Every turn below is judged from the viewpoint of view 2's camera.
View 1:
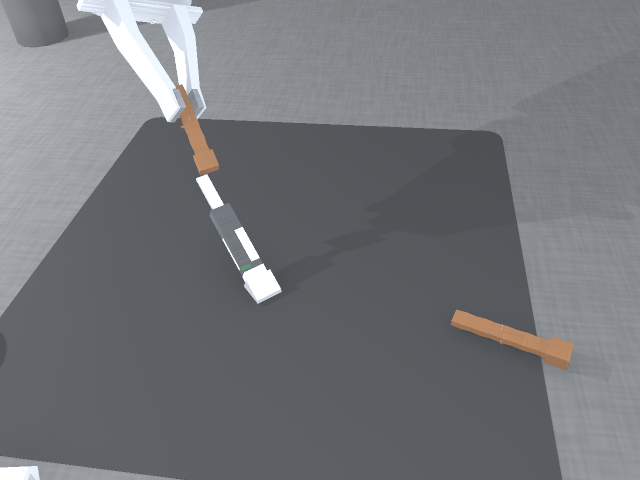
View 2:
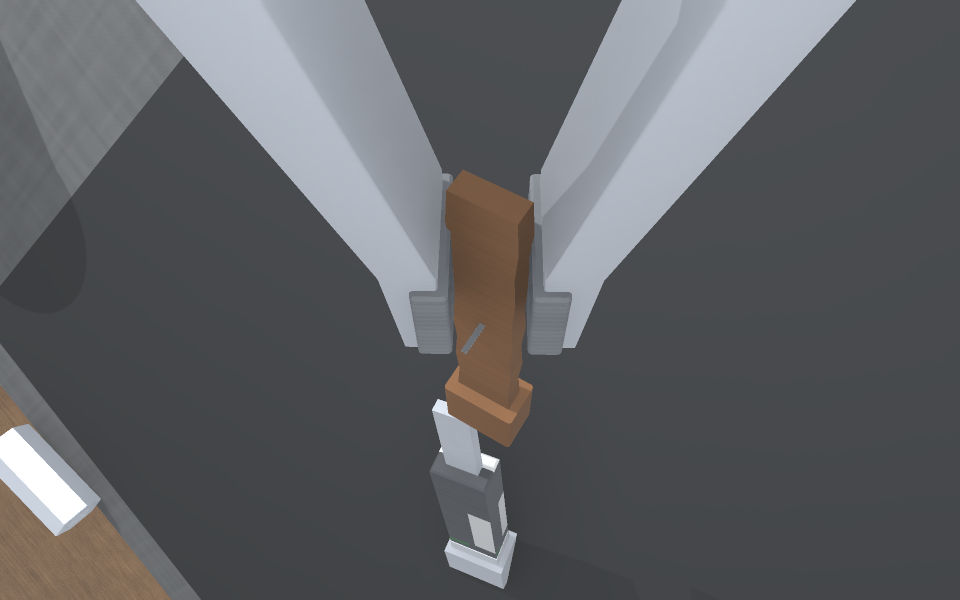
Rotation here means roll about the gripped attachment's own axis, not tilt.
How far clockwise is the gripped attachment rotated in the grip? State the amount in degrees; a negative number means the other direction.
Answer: 30
